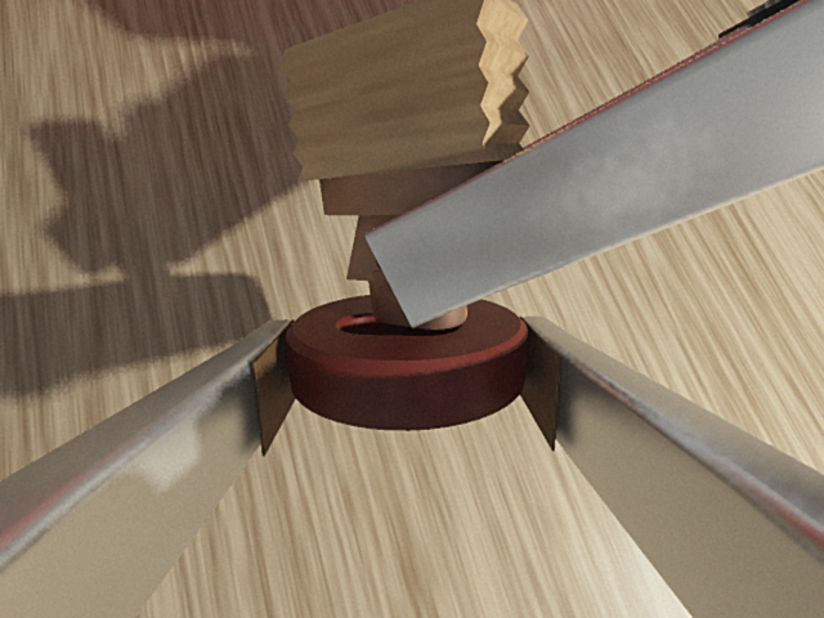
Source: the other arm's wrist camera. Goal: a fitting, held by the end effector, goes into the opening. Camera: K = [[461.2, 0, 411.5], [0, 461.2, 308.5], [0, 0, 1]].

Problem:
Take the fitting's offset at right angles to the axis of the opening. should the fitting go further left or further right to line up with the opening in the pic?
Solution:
further left
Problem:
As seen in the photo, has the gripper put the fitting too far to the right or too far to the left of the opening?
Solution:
It has put it too far to the right.
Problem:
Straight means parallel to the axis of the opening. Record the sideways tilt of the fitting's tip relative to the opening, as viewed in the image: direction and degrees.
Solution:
Right, 4°
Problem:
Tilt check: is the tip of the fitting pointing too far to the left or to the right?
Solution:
right
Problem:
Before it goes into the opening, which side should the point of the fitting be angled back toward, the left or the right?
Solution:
It should be angled back toward the left.
